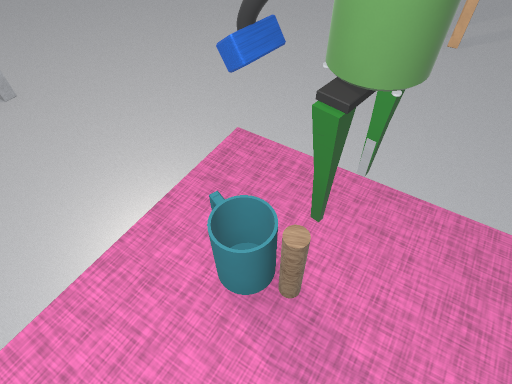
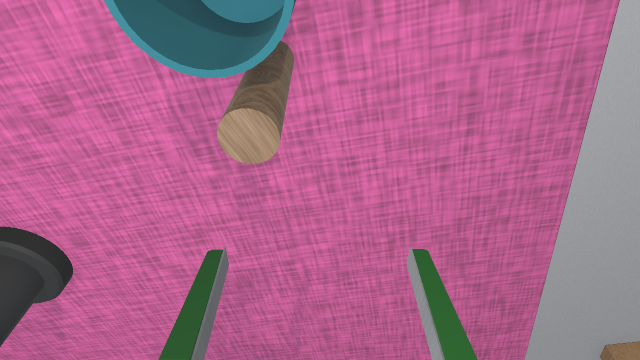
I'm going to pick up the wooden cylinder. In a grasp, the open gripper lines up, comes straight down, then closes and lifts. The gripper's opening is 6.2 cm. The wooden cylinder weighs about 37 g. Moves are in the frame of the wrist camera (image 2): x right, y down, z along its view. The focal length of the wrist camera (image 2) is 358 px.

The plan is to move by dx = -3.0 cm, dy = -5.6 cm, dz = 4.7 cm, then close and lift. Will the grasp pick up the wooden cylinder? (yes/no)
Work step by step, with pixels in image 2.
Open fingertips: (189, 117) and (320, 116)
Their height above the table: 9.1 cm
Way in: clear.
The fingers overlap it by 2.1 cm from their tips.
Width at the pads: 2.6 cm
Once gripped, the pads press on it head-on.
Weight: about 37 g
Center of mass: (264, 89), 0.1 cm horizontally from the middle of where it's gripped
The pads can hold that.
Answer: yes
